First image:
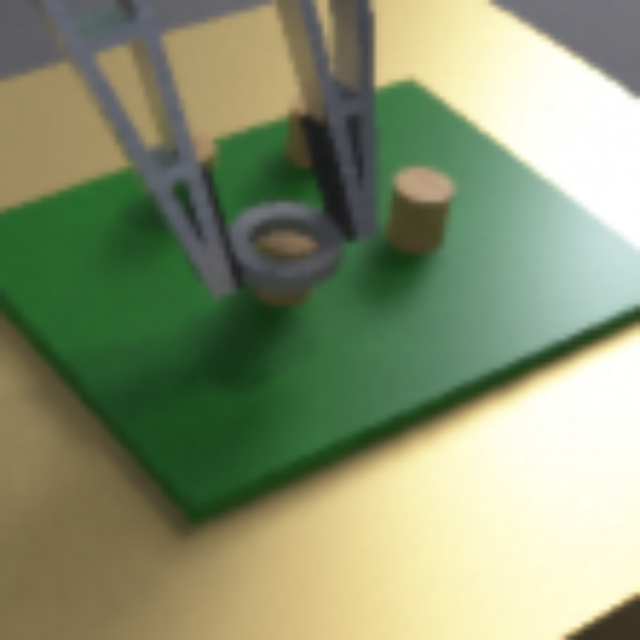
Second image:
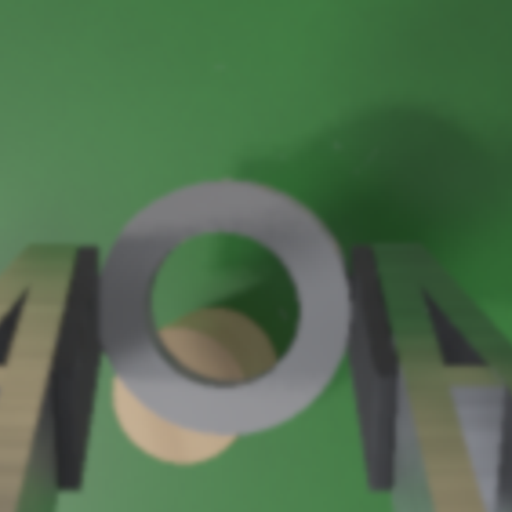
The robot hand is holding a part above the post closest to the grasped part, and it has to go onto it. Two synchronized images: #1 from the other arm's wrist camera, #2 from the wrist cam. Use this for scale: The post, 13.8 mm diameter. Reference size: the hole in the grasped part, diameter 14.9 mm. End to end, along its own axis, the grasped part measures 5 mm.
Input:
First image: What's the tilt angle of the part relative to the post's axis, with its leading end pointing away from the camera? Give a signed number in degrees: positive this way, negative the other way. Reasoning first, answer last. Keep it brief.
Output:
If it were straight, the part would be seen about 53° from end-on
It's seen about 50° from end-on
Its back end leans 53 - 50 = 3° nearer to the camera, so its leading end points further from the camera
Answer: 3

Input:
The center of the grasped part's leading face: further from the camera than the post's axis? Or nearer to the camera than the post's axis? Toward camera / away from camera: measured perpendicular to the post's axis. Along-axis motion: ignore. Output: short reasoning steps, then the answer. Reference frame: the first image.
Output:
The first image: leading end at (284, 255), post at (288, 233)
The second image: leading end at (228, 304), post at (179, 396)
Let g be the gap along the axis, d the offset away from the first image's camera, and s the offset to the right in the first image
s ≈ -0.2 mm
In the first image it looks -4.6 mm out along the axis: 0.81 g + 0.59 d = -4.6
In the second image it looks -9.0 mm out along the axis: 0.33 g + 0.86 d + 0.39 s = -9.0
Solving: g = 2.6 mm, d = -11.4 mm
Answer: Nearer
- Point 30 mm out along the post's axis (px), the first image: (302, 116)
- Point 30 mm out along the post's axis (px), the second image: (82, 464)
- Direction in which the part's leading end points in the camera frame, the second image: [0.14, 0.07, 0.99]
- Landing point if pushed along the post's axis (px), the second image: (234, 300)
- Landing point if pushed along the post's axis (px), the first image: (283, 264)
